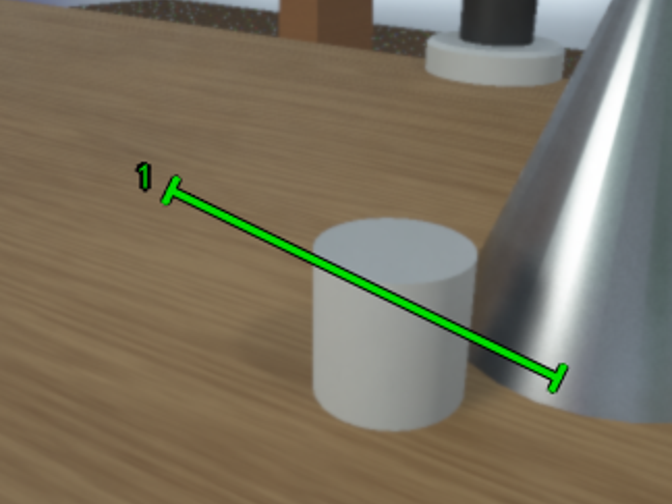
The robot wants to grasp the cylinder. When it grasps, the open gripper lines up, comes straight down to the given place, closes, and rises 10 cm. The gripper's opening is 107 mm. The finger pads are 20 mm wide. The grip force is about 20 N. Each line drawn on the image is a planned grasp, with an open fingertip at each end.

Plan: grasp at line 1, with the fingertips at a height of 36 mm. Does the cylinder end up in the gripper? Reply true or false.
false
